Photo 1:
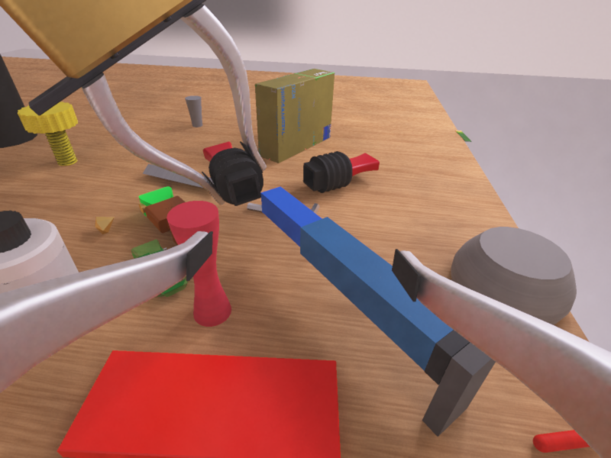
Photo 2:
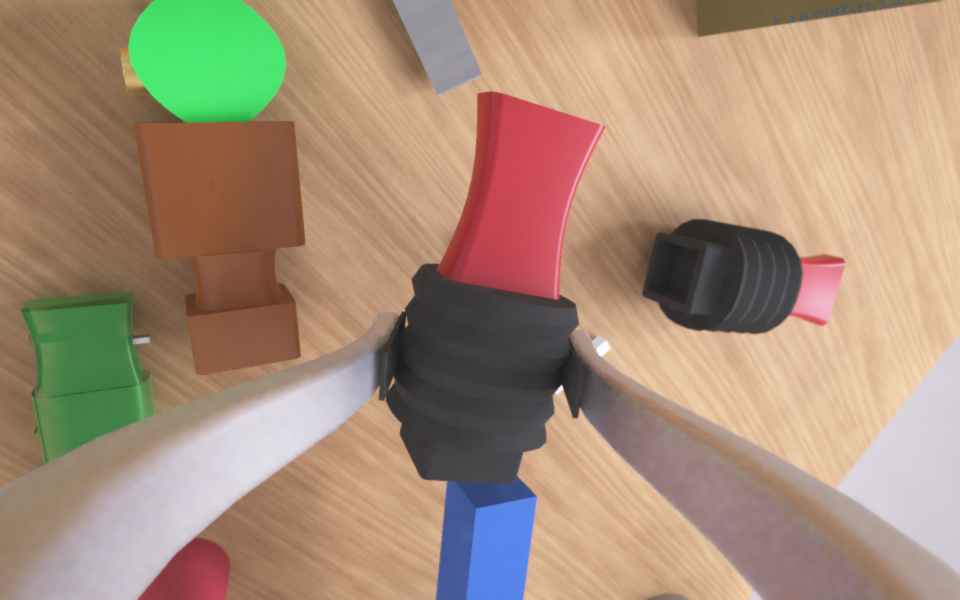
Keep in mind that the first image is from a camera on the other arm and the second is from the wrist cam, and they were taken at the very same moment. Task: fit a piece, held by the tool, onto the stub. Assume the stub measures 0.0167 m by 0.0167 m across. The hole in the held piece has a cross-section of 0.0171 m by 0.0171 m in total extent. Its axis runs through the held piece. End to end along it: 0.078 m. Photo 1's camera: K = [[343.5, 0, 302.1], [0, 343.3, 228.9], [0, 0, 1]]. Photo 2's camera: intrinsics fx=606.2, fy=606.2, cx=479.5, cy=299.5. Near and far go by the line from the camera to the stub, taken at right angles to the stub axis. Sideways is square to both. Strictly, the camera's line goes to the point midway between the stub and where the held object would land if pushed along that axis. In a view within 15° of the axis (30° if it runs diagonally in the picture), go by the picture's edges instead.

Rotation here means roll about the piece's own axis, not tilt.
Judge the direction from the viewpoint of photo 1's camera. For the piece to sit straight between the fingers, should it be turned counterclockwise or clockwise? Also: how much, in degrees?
counterclockwise, 20°

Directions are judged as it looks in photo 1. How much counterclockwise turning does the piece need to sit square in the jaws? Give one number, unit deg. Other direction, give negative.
20

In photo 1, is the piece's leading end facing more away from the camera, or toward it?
toward
